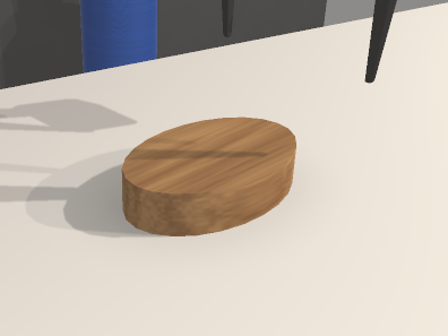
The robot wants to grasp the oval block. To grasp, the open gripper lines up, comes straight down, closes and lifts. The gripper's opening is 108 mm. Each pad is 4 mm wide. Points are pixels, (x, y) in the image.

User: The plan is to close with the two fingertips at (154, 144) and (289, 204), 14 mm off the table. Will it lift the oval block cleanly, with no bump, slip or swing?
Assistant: Yes.
